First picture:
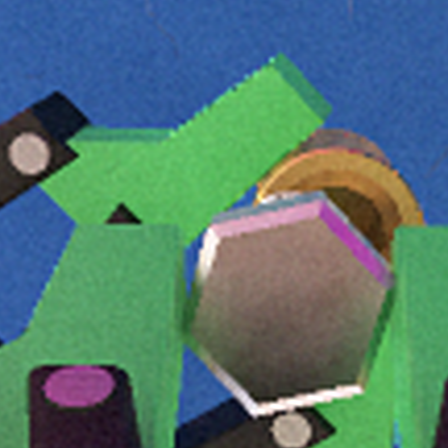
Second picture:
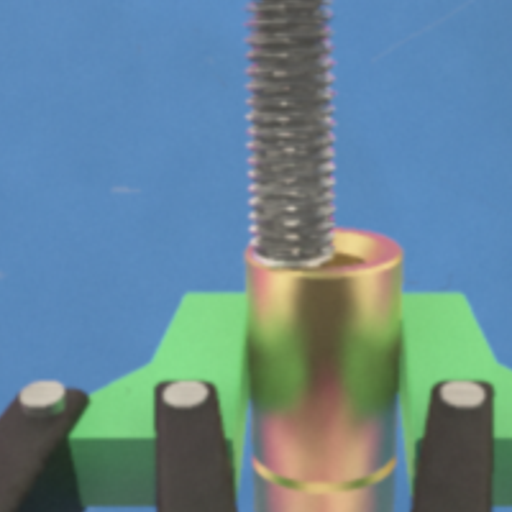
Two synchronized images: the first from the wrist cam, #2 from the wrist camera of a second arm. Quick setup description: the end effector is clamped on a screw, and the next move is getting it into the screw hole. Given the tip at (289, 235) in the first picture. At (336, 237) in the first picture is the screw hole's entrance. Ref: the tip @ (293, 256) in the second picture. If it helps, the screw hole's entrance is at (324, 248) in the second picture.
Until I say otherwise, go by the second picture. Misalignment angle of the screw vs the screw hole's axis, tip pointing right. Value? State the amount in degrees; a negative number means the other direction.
0.1
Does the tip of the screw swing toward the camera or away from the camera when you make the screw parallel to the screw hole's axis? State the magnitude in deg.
Toward, 0.1 degrees
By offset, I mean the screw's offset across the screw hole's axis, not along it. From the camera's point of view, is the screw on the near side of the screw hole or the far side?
The near side.
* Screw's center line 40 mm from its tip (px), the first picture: (288, 298)
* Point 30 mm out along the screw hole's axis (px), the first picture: (347, 281)
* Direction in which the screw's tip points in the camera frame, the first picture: [0.02, -0.20, 0.98]
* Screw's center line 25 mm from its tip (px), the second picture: (289, 30)
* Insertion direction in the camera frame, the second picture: [0.00, 0.92, 0.40]
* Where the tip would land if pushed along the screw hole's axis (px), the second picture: (293, 257)
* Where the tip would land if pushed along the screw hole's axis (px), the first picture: (289, 235)
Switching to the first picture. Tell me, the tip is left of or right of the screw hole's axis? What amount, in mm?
Left, 5 mm
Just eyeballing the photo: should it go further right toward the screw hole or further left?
It should go further right.
